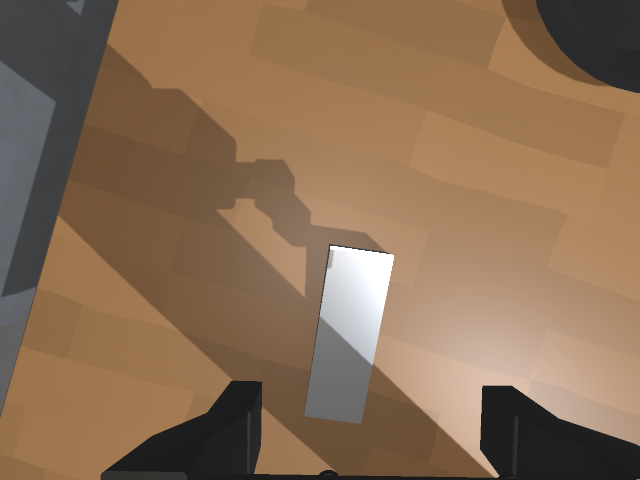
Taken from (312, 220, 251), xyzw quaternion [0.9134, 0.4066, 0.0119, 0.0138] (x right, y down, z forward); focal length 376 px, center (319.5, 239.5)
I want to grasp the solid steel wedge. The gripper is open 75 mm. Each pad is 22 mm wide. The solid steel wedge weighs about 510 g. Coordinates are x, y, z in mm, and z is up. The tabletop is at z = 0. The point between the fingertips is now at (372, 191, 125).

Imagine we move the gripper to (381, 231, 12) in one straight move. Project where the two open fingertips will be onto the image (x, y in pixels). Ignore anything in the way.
(342, 294) and (459, 297)

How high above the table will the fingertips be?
12 mm

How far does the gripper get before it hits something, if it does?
About 110 mm

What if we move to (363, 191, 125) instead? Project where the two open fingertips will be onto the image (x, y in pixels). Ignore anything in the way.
(242, 392) and (461, 396)
